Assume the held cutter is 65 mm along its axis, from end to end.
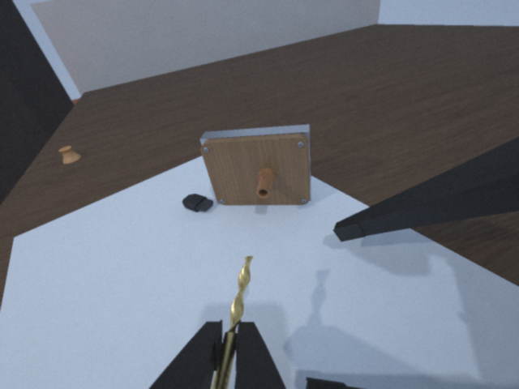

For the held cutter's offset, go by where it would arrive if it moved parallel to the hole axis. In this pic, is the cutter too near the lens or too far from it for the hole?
Too near
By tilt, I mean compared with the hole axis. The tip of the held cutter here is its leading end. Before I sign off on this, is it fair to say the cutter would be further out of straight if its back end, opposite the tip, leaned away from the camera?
Yes
